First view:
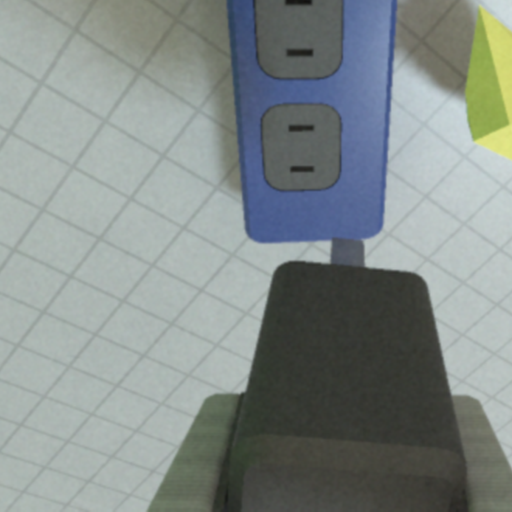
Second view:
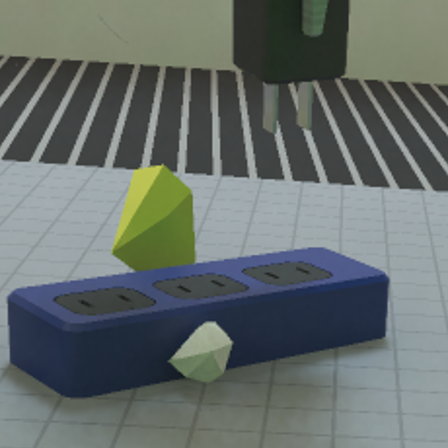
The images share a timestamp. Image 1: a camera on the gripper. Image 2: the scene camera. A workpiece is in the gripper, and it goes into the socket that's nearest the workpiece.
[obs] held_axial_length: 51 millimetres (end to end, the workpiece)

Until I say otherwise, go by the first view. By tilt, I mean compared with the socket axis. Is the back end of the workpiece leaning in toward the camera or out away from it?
toward
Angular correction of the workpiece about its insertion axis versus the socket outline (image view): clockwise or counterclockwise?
counterclockwise
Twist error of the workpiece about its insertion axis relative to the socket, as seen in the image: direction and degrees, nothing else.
clockwise 6°
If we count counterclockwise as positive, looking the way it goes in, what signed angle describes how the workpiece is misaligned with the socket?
-6°
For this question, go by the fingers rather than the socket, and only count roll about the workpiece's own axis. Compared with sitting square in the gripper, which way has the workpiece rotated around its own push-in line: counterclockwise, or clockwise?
It has rotated clockwise, by 6 degrees.
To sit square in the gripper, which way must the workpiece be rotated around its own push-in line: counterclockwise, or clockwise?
It must be rotated counterclockwise, by 6 degrees.
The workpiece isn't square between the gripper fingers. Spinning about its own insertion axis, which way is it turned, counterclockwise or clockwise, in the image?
clockwise
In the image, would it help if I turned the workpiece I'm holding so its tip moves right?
No
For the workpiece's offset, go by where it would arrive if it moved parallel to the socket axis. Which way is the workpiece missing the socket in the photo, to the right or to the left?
It's missing it to the right.
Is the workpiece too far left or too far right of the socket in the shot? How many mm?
Right, 7.5 mm
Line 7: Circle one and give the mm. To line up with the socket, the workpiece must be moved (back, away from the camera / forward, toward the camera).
Forward, toward the camera, 4.0 mm
